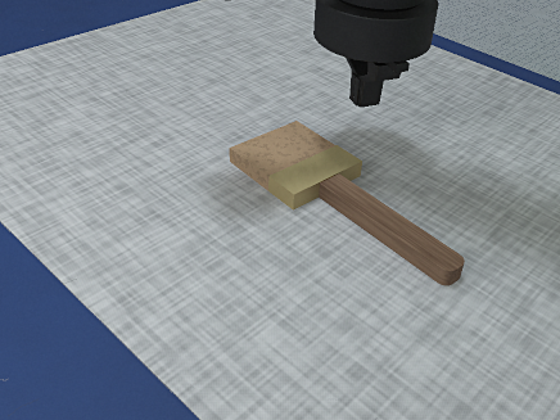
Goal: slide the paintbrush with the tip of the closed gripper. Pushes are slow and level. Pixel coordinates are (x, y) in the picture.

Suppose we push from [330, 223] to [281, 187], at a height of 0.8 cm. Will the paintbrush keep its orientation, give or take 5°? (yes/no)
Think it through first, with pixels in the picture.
In the picture, it goes mostly left.
The center of mass is at [324, 182].
The push's line passes below the center of mass.
Pushing left, below the center of mass, turns it clockwise.
Answer: no
